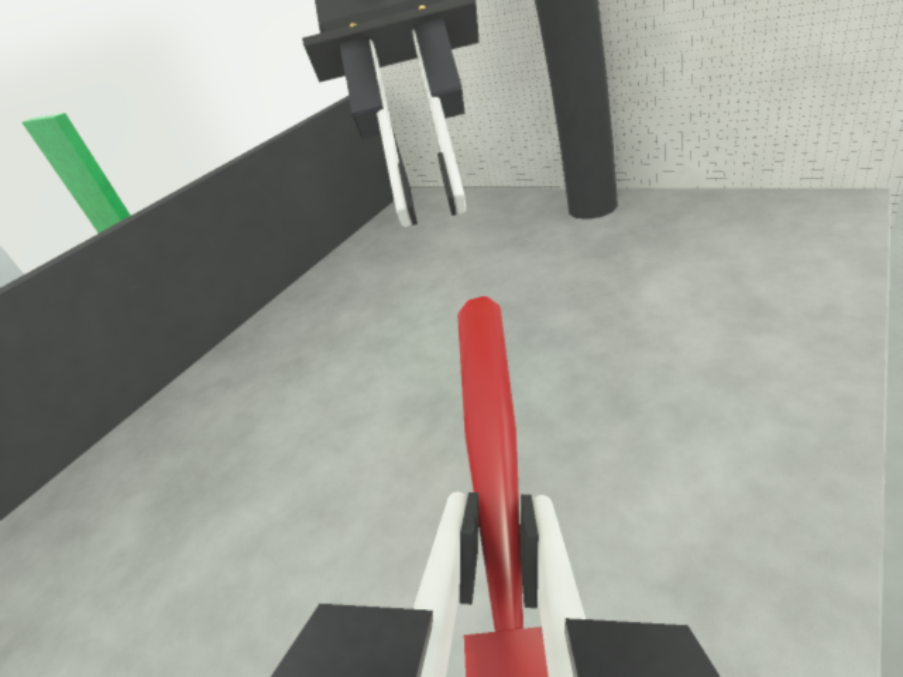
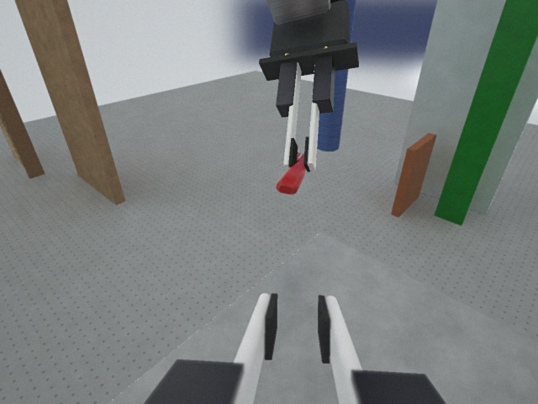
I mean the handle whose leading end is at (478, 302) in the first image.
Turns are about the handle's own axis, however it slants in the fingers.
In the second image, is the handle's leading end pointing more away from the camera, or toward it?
toward

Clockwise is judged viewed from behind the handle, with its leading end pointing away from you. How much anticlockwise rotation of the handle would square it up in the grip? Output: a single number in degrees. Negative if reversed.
-15
